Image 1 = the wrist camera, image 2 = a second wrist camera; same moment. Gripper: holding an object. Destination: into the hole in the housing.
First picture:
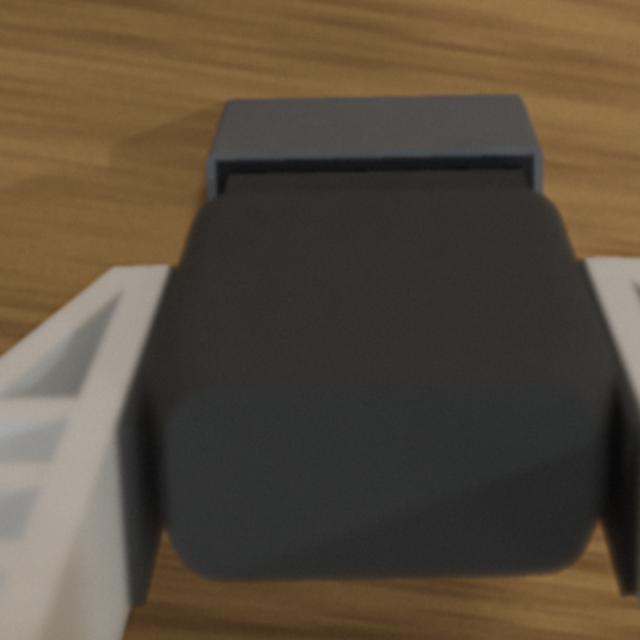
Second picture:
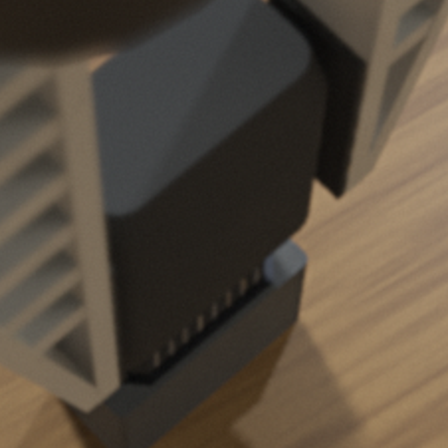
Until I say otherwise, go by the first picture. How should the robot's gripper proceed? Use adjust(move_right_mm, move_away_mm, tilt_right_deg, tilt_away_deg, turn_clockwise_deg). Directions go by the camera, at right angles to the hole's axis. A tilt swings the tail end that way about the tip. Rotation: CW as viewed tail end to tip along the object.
adjust(0.0, 0.0, 0, 0, 0)
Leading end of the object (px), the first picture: (376, 225)
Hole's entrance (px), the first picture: (376, 225)
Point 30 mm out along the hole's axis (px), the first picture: (380, 397)
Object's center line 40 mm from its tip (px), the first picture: (381, 481)
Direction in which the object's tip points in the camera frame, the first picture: [-0.01, -0.28, 0.96]
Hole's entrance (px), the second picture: (176, 296)
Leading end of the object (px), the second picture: (176, 295)
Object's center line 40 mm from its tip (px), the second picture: (171, 94)
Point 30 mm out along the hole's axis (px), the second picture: (174, 156)
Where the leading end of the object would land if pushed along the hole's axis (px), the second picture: (176, 295)
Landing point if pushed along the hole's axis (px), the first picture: (376, 225)
